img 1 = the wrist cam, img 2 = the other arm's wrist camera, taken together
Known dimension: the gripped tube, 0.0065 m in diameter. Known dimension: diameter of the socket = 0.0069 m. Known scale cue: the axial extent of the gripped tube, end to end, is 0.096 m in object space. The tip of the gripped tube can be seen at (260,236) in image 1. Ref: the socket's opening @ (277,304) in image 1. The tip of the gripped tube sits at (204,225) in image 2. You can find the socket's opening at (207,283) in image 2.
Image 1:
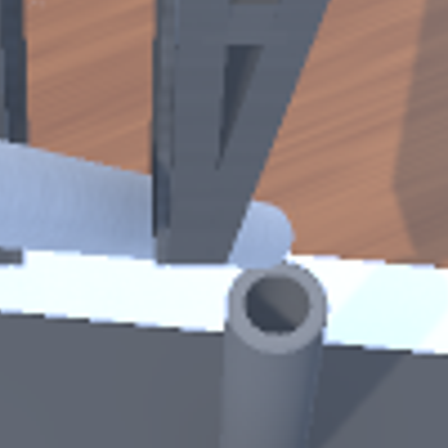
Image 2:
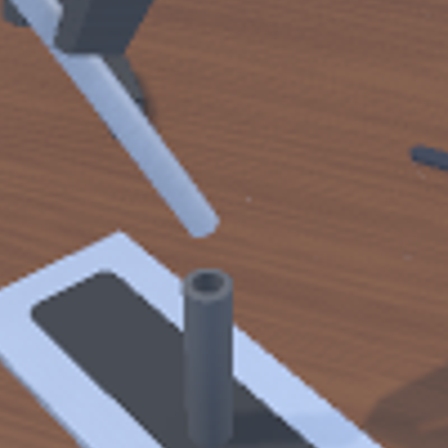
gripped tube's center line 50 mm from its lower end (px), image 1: (114,212)
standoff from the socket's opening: 13.3 mm
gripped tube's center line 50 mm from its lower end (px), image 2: (71,48)
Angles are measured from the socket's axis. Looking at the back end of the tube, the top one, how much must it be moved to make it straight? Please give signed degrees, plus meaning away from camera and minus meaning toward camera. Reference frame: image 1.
+25°
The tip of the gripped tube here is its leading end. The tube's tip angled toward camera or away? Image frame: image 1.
away
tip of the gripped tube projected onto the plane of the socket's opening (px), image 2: (205,275)
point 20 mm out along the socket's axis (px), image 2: (206,206)
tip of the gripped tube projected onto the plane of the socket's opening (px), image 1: (256,291)
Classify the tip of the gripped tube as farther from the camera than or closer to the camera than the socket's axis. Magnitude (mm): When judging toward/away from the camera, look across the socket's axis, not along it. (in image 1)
farther, 1.2 mm
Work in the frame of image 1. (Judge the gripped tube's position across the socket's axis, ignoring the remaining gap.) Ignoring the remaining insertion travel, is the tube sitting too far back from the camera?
Yes.
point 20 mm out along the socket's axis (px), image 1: (285,218)
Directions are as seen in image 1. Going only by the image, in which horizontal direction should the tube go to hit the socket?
Rightward
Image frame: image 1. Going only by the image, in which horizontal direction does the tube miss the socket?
Leftward
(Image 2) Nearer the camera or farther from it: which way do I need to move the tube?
Nearer the camera.
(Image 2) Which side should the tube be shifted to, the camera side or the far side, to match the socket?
The camera side, 2.6 mm.
